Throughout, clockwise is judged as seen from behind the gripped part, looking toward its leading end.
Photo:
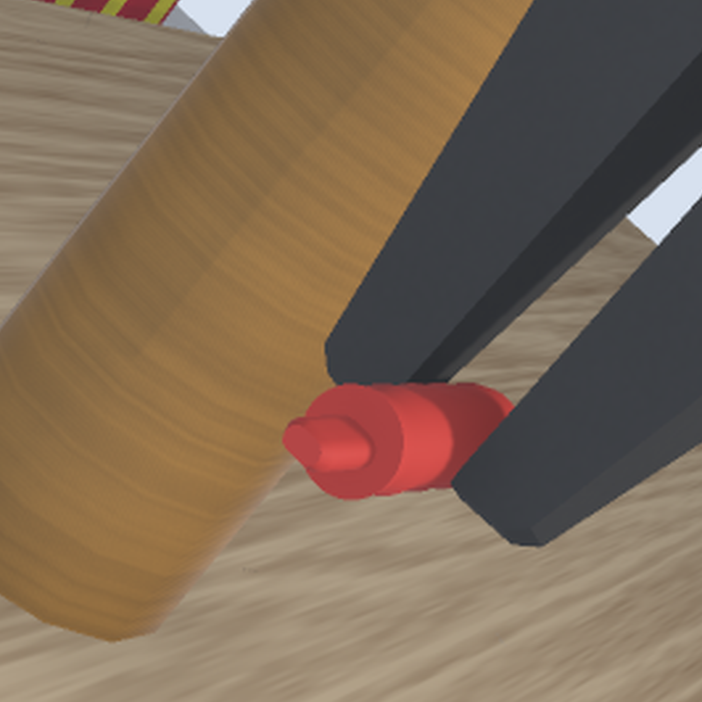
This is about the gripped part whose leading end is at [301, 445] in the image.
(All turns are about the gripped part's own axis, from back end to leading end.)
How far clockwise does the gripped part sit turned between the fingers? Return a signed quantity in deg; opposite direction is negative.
-4

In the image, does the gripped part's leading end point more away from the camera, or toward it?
toward
